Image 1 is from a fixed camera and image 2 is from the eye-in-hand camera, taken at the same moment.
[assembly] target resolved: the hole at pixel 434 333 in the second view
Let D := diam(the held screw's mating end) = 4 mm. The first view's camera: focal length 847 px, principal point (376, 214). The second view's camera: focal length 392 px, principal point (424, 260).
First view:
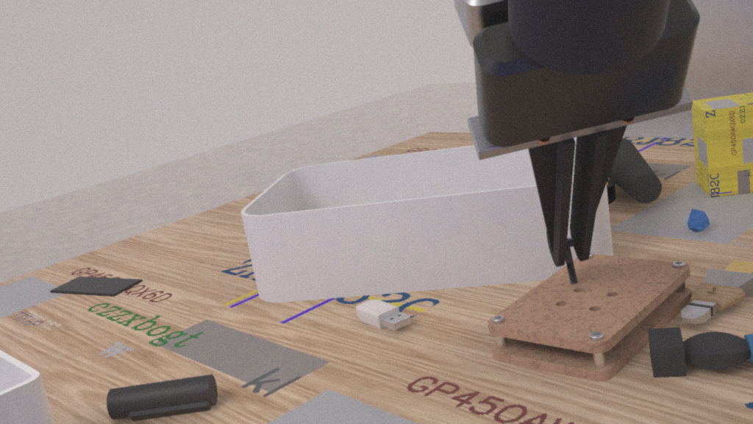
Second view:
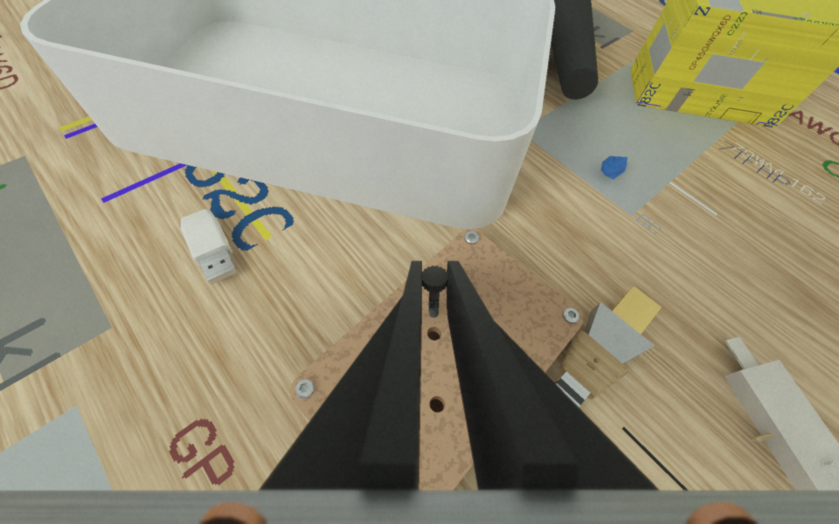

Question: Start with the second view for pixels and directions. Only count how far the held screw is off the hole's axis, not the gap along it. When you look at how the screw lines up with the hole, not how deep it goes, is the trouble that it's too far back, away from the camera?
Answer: Yes
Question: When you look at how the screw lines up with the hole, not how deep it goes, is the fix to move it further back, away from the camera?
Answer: No
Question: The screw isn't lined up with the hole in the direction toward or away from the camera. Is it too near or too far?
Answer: Too far
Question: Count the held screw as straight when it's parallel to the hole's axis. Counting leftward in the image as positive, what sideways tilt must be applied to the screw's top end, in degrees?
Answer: -6°
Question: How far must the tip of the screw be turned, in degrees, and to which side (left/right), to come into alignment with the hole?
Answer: 6 degrees, left
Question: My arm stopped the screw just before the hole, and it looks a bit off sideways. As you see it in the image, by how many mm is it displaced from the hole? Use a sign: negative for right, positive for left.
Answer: +2.0 mm
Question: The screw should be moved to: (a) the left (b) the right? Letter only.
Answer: b
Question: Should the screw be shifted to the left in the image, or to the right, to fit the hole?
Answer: It should be shifted to the right.
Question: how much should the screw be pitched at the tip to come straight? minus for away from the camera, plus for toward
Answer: -11°
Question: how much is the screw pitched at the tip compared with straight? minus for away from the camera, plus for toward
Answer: +11°
